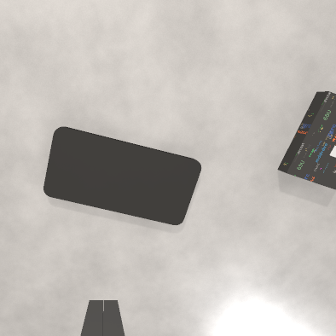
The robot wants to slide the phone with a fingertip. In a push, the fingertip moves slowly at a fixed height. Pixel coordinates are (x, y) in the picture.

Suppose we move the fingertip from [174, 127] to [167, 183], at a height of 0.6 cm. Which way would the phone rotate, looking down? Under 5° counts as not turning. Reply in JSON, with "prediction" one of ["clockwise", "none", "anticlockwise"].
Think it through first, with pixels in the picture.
In the picture, it goes mostly down.
The center of mass is at [121, 177].
The push's line passes right of the center of mass.
Pushing down, right of the center of mass, turns it clockwise.
Answer: {"prediction": "clockwise"}
